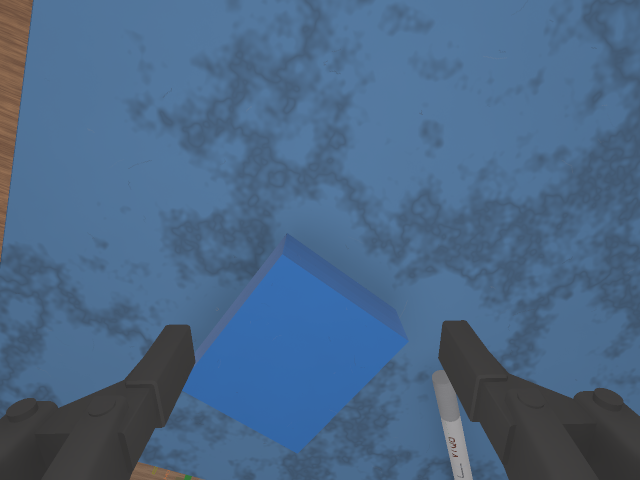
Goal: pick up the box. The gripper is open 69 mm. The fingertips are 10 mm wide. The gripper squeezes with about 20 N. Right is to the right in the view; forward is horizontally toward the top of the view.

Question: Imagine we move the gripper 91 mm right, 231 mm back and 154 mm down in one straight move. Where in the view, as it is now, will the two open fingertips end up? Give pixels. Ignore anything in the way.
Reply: [378, 455] and [453, 453]

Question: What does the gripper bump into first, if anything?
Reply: The marker

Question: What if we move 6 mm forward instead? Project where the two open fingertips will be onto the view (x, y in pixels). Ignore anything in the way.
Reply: [192, 326] and [443, 322]

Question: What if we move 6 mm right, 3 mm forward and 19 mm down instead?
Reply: [230, 302] and [440, 299]

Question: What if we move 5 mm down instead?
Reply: [198, 333] and [434, 329]

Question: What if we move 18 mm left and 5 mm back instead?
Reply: [131, 358] and [374, 354]

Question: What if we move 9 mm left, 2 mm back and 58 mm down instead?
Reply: [217, 265] and [375, 263]

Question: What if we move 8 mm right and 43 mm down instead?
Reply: [249, 277] and [423, 274]

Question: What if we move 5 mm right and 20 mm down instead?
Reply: [228, 307] and [435, 304]

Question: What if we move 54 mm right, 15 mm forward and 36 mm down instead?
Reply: [370, 246] and [559, 244]
